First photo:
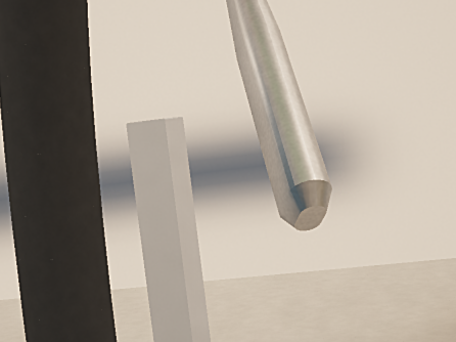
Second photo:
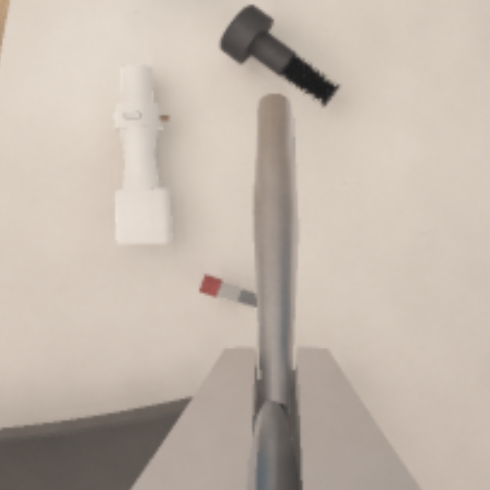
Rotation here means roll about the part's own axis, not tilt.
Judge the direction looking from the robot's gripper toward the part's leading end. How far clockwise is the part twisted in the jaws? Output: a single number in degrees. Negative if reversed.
-10
